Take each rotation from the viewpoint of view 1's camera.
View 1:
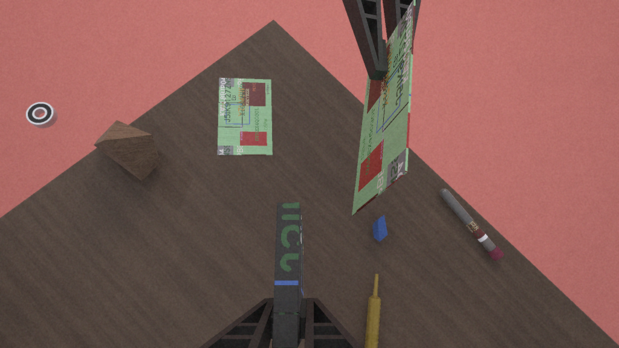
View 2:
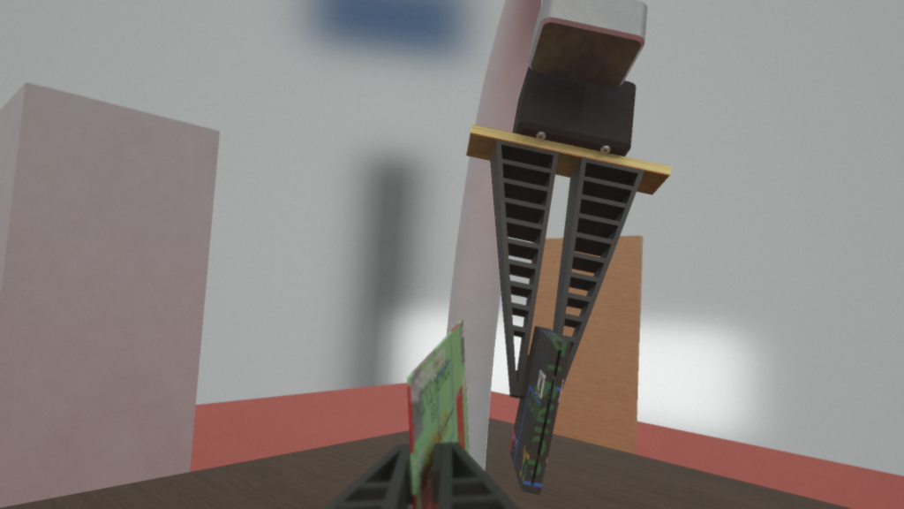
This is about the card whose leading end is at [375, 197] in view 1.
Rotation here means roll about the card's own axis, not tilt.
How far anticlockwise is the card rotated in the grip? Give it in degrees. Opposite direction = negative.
0
